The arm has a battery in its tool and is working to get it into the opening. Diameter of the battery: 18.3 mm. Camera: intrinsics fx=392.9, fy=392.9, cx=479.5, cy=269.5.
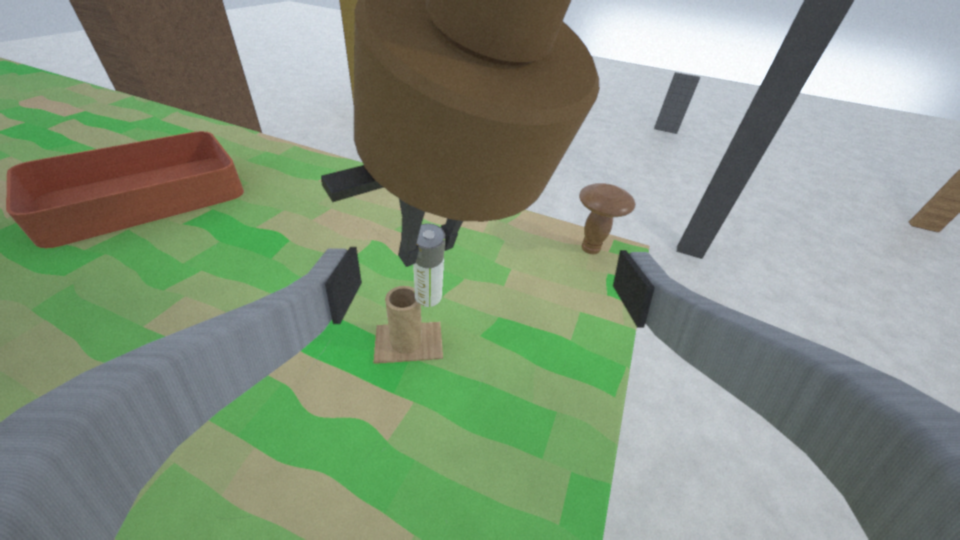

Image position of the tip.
[428, 295]
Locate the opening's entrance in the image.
[402, 297]
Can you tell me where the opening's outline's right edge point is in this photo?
[416, 297]
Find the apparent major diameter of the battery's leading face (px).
27 px
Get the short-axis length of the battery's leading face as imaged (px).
23 px
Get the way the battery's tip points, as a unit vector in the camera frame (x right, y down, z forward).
[-0.11, 0.56, 0.82]
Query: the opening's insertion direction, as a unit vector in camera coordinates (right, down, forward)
[-0.07, 0.75, 0.66]
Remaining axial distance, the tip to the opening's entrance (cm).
0.25 cm
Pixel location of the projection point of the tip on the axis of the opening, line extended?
[402, 295]
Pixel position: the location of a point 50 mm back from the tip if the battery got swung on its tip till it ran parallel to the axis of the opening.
[427, 237]
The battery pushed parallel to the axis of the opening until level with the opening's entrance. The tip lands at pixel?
[428, 297]
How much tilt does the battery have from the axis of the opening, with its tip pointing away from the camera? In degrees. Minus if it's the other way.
14
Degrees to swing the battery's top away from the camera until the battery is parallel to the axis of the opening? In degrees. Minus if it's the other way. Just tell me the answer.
14
